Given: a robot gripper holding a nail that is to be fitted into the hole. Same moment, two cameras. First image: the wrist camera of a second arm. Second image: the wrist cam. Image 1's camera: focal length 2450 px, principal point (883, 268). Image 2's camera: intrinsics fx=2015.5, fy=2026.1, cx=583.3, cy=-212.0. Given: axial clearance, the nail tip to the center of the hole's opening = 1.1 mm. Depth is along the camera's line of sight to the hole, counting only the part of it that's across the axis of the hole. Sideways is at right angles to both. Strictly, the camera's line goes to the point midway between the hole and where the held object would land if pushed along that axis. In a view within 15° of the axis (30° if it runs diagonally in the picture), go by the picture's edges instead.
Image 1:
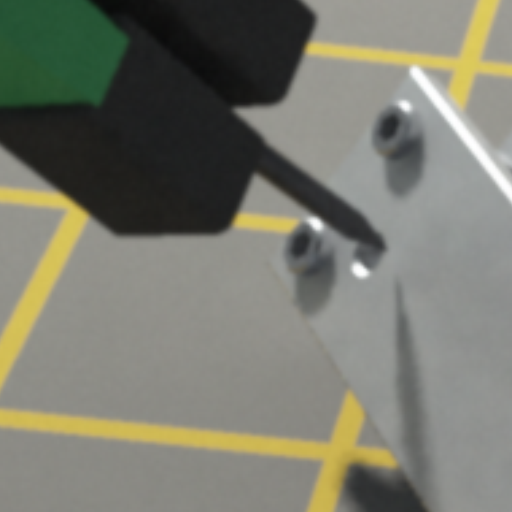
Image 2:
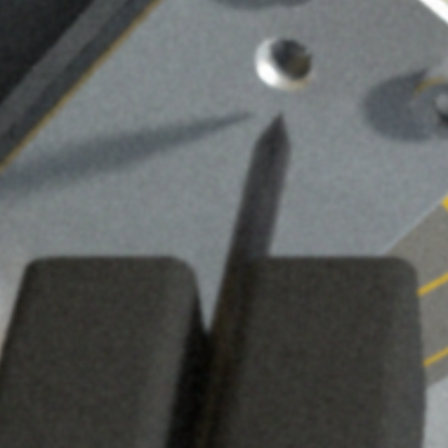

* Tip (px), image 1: (386, 249)
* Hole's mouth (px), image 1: (368, 253)
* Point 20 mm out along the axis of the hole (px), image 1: (216, 185)
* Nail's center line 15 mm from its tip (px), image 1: (281, 172)
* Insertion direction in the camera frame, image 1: [0.58, 0.32, 0.74]
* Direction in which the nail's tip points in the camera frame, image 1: [0.55, 0.50, 0.67]
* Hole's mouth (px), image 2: (286, 64)
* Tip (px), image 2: (280, 114)
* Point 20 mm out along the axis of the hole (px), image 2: (189, 233)
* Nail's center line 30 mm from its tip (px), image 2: (215, 400)
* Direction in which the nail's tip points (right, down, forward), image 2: [0.00, -0.45, 0.89]
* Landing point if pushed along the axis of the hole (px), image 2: (285, 106)
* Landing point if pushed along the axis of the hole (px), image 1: (393, 253)

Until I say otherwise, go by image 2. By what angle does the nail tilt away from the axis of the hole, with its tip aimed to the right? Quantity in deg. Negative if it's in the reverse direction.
-10

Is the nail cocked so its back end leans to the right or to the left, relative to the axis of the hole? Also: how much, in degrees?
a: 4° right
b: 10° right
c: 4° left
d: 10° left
b

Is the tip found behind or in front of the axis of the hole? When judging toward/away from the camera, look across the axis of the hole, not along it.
Behind

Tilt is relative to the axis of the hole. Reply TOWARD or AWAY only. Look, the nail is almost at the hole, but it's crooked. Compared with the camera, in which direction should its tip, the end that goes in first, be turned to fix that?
TOWARD

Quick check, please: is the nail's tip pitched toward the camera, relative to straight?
No
